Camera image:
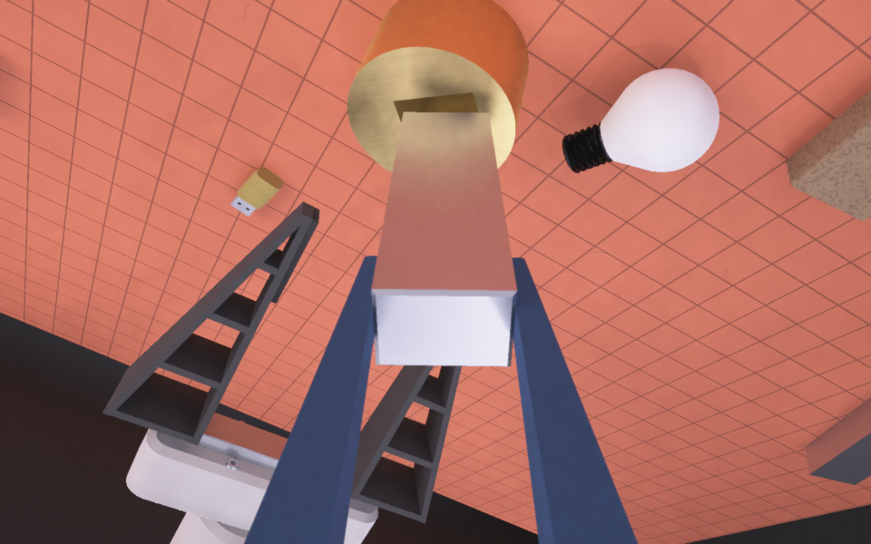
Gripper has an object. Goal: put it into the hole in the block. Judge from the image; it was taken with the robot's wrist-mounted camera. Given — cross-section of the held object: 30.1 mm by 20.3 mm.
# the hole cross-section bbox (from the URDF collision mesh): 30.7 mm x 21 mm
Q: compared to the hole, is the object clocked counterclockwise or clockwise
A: clockwise
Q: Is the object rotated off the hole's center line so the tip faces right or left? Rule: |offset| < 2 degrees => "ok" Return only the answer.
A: left
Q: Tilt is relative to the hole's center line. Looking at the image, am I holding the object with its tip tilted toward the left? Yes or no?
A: Yes
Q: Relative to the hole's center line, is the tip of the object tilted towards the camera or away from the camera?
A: away
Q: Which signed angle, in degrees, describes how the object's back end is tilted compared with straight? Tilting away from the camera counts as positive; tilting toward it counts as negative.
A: -21°
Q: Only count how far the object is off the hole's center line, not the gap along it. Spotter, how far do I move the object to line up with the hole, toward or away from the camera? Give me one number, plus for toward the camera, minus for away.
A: -1.6 mm
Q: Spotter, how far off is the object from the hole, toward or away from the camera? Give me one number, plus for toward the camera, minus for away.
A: +1.6 mm
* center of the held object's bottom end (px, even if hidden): (445, 139)
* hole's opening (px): (439, 120)
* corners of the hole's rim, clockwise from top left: (393, 101), (473, 92), (485, 139), (409, 145)
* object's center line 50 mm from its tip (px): (445, 199)
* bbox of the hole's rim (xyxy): [393, 92, 485, 145]
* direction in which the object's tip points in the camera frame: [0.02, -0.53, 0.85]
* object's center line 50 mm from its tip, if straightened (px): (414, 240)
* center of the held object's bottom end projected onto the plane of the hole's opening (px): (451, 120)
